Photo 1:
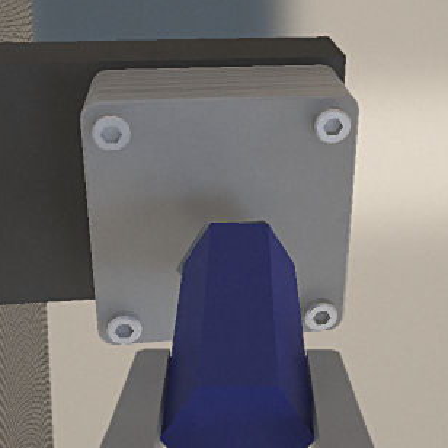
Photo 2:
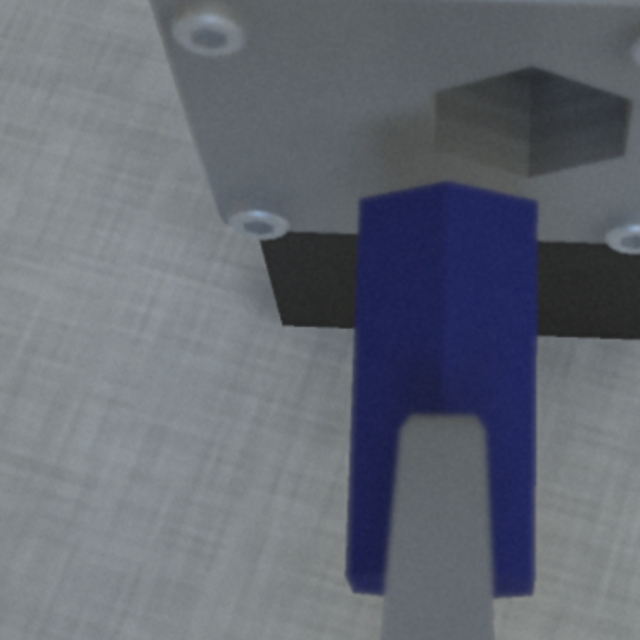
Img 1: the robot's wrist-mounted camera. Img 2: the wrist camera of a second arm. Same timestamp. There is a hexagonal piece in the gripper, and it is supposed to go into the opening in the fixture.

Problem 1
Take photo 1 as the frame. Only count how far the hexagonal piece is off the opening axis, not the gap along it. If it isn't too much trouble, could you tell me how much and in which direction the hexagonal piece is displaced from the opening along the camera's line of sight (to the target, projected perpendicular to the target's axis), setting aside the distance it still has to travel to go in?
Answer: 8 mm toward the camera
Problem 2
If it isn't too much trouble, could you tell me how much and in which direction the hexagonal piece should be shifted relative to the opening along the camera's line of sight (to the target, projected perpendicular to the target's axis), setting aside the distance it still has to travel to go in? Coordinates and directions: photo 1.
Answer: 8 mm away from the camera
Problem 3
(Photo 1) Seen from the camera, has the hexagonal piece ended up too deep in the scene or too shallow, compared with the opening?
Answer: Too shallow
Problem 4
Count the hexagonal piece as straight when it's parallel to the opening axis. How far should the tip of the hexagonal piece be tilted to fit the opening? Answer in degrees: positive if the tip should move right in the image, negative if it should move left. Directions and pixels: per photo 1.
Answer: -6°
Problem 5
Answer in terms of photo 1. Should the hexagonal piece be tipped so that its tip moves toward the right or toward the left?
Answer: Its tip should move toward the left.
